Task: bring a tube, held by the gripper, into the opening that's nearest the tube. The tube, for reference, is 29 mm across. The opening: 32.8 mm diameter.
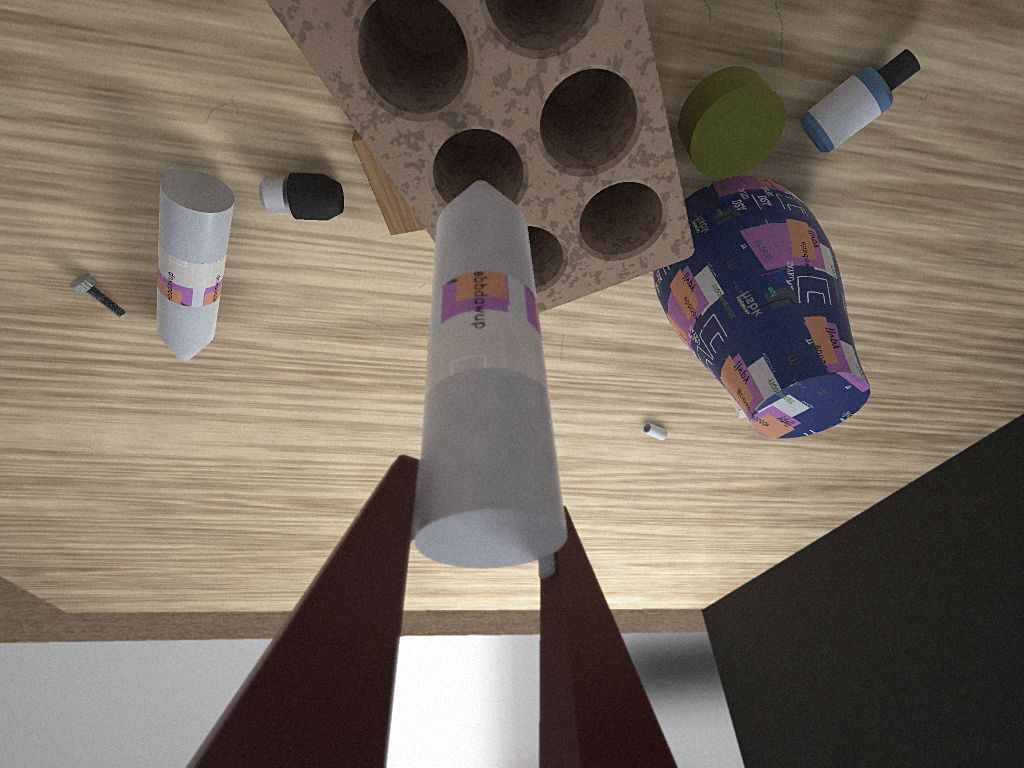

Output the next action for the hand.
It's lined up and straight, so push it straight in.
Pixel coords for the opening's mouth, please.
[478, 177]
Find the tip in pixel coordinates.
[480, 190]
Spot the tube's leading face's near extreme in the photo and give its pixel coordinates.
[480, 180]
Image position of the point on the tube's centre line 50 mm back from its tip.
[483, 283]
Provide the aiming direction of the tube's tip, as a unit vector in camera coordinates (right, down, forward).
[-0.06, -0.78, 0.63]
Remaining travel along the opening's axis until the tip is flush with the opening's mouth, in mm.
8 mm
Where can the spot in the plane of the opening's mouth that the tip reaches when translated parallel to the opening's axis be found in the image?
[480, 177]
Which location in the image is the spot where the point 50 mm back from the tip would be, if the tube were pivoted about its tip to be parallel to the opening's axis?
[483, 283]
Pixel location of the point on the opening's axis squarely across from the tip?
[478, 190]
